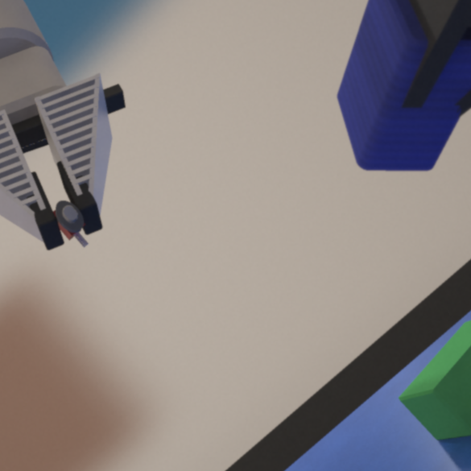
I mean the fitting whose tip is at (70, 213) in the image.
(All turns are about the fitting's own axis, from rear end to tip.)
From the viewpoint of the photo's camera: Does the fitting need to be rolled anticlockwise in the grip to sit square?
no
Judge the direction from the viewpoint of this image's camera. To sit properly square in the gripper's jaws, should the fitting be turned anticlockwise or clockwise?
clockwise
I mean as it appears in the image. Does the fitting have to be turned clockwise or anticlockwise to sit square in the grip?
clockwise
